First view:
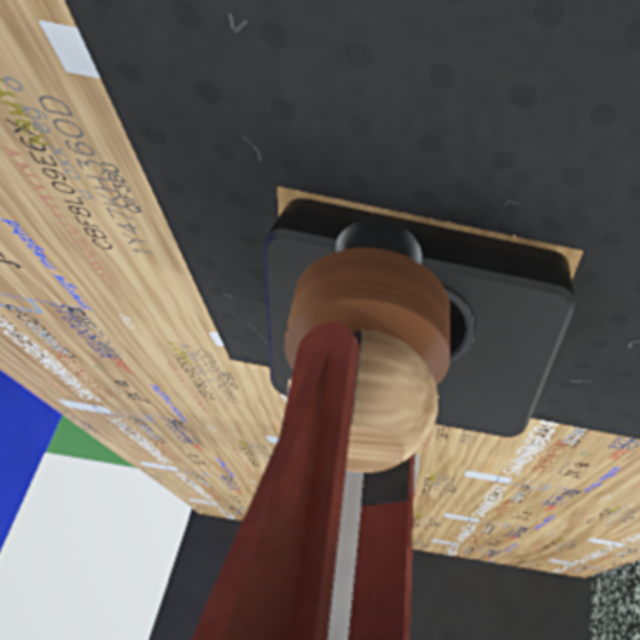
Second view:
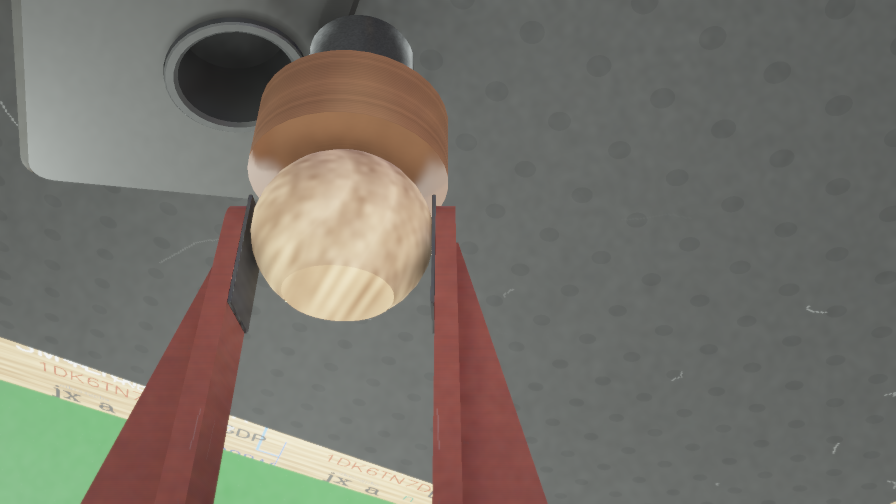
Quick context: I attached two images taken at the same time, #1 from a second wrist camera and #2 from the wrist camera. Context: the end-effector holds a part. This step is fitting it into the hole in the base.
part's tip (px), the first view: x=378, y=252
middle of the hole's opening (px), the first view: x=423, y=328
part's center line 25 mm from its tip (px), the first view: x=372, y=317
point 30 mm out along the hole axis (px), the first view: x=411, y=391
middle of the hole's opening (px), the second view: x=238, y=82
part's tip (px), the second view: x=362, y=55
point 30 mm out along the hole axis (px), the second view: x=246, y=175
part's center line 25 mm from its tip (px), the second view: x=354, y=134
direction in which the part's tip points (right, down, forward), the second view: [0.00, -0.83, 0.55]
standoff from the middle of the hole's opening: 3 mm
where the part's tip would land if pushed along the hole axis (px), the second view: x=360, y=47
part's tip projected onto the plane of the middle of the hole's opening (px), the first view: x=380, y=247
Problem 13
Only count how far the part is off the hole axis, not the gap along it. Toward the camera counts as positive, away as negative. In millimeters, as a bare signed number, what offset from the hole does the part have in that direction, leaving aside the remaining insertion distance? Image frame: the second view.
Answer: 6
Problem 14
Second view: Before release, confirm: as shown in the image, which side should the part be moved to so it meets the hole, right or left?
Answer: Left
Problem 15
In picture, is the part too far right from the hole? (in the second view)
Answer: Yes
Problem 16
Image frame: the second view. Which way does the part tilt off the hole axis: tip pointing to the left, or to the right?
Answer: right
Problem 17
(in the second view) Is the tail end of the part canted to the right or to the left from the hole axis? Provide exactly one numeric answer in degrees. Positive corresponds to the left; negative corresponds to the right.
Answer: +13.0
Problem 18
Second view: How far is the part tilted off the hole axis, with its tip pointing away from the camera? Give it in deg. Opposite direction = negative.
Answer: -2.1
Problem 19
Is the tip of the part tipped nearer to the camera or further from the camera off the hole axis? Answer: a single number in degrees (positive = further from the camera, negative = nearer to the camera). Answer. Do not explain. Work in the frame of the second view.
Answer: -2.1
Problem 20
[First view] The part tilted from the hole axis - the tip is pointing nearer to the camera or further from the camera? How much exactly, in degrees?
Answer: 10.8 deg nearer
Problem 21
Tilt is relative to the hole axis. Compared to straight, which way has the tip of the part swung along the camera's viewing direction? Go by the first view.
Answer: Toward the camera
